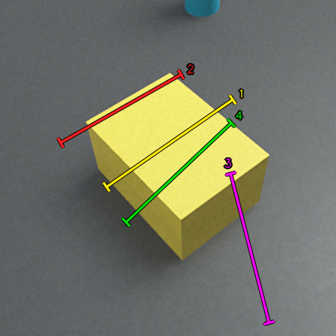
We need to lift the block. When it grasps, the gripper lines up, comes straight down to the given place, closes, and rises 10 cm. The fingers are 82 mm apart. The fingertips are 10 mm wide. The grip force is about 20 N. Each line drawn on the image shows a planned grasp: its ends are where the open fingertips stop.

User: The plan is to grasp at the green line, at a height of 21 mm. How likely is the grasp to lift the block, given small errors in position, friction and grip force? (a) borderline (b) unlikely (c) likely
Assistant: c
